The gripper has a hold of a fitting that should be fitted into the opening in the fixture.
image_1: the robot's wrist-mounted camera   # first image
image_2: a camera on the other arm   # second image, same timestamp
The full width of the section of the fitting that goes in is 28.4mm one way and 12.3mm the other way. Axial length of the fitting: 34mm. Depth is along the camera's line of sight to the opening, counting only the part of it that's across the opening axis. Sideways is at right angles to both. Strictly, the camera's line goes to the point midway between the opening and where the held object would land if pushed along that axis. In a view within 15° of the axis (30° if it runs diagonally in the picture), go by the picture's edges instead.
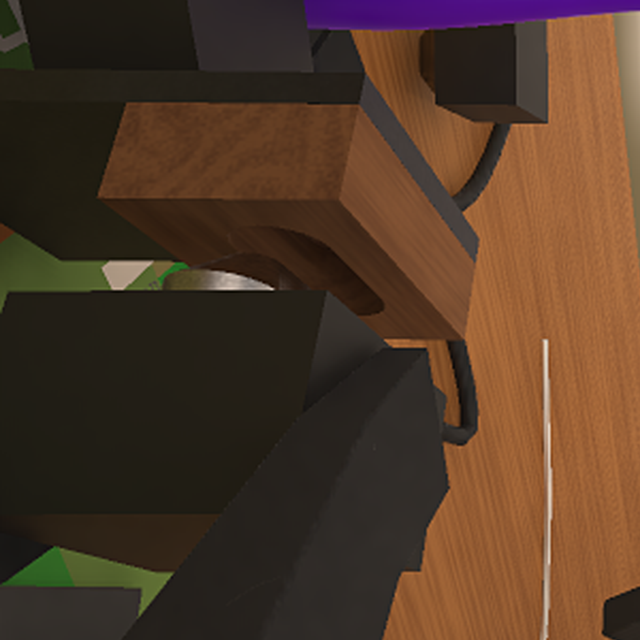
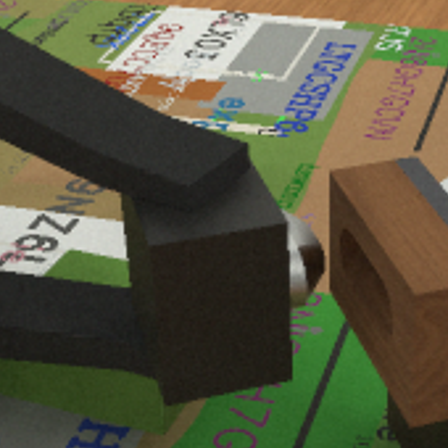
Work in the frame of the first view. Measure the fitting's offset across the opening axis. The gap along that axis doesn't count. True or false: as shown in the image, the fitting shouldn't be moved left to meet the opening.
True

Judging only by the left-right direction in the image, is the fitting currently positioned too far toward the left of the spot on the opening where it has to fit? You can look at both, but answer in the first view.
Yes

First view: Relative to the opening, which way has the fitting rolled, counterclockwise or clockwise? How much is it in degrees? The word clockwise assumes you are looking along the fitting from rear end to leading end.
Counterclockwise, 1°

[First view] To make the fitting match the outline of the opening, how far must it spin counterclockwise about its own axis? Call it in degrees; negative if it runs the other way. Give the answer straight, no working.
-1

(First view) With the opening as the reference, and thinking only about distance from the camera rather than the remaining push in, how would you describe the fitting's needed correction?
Further from the camera

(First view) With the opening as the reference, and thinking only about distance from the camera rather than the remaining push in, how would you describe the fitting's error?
Closer to the camera than the target

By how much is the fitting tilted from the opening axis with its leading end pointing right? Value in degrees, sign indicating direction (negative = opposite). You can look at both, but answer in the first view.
0

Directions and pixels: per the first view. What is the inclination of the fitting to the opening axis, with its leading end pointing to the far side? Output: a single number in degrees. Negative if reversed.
0
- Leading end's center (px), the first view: (273, 276)
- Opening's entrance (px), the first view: (312, 275)
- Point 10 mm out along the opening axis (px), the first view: (297, 341)
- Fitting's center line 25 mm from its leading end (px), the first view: (229, 468)
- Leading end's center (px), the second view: (315, 247)
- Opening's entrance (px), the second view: (364, 283)
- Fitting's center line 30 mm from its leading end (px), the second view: (162, 274)
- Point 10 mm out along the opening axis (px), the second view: (314, 293)
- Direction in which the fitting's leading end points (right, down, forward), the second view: [0.95, -0.16, 0.26]
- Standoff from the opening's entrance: 5.9 mm
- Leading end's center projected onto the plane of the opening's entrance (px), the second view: (344, 242)
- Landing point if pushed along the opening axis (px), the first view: (283, 234)
